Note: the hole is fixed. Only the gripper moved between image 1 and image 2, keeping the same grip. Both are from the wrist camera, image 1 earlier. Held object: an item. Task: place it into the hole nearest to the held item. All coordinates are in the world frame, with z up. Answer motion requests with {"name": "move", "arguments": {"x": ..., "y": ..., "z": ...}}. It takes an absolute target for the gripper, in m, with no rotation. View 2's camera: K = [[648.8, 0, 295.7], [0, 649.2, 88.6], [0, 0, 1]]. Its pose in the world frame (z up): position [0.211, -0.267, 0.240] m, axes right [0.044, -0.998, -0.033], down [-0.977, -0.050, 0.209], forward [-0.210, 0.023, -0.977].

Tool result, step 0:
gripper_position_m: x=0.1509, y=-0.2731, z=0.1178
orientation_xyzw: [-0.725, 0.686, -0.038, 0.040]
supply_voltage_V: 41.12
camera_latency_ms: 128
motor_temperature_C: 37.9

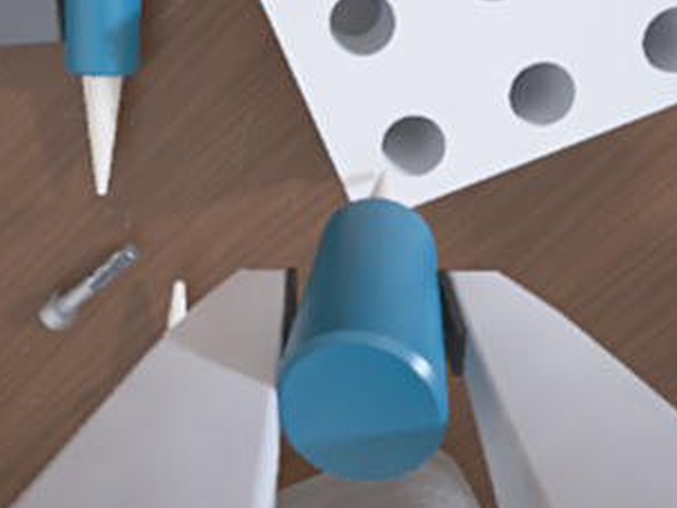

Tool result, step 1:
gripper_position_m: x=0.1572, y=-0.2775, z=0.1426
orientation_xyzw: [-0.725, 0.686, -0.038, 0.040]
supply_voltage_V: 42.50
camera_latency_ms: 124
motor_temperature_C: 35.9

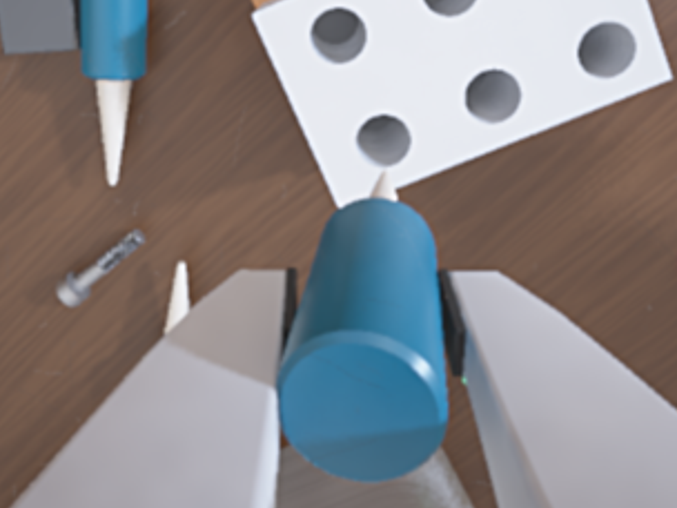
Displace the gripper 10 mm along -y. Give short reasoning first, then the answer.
Now at x=0.1572, y=-0.2775, z=0.1426
Move by x=0.0000, y=-0.0100, z=0.0000
x: 0.1572 + 0.0000 = 0.1572
y: -0.2775 - 0.0100 = -0.2875
z: 0.1426 + 0.0000 = 0.1426
Final answer: {"name": "move", "arguments": {"x": 0.1572, "y": -0.2875, "z": 0.1426}}

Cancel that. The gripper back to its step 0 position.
{"name": "move", "arguments": {"x": 0.1509, "y": -0.2731, "z": 0.1178}}
